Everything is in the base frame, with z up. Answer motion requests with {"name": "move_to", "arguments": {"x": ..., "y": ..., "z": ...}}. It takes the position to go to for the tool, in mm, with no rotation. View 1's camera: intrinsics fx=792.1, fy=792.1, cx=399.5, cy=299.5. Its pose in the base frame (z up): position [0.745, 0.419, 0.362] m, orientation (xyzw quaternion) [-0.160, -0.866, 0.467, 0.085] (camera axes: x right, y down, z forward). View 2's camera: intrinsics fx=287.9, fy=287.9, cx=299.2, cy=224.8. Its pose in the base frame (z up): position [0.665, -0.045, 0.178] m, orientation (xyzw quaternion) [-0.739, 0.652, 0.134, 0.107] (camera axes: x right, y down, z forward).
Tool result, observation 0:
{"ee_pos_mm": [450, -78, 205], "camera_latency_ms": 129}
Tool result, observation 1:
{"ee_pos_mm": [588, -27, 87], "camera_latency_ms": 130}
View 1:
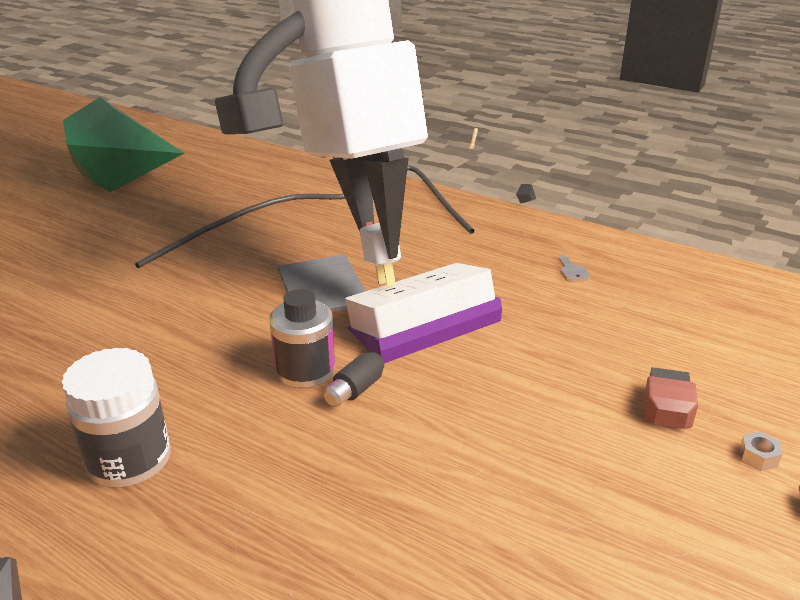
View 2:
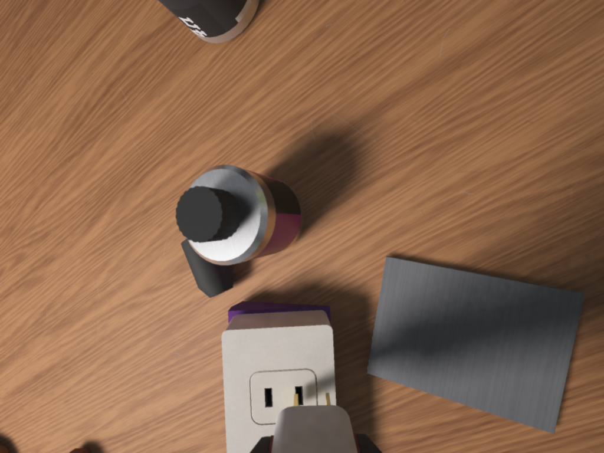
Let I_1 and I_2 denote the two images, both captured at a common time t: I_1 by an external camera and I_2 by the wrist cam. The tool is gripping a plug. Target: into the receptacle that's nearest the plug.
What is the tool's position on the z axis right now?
87
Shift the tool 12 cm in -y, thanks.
{"name": "move_to", "arguments": {"x": 588, "y": -147, "z": 87}}
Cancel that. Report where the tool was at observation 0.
[450, -78, 205]
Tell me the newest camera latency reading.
130 ms
